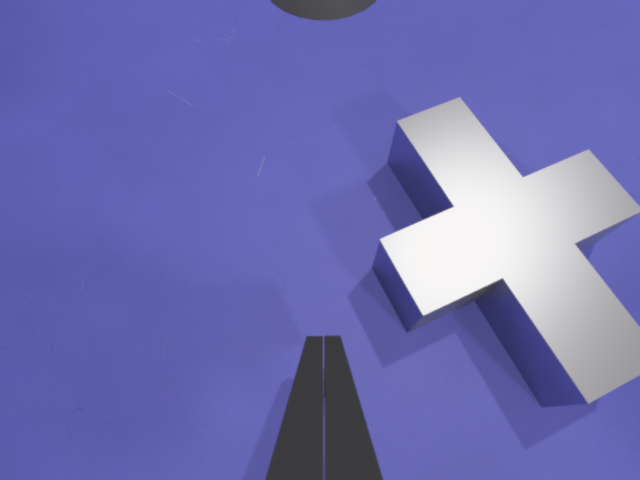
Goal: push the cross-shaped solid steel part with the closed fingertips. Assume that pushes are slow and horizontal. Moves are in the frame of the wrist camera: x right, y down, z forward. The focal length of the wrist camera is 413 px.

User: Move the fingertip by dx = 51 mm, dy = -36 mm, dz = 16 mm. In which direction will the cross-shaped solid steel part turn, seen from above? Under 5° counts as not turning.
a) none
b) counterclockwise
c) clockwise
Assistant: c

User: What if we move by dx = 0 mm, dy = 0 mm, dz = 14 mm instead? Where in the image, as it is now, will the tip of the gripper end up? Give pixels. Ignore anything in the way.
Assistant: (323, 339)

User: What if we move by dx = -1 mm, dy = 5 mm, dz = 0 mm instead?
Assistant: (319, 376)

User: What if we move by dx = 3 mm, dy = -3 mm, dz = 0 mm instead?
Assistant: (334, 340)

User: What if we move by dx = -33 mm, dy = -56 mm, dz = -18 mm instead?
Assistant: (148, 79)
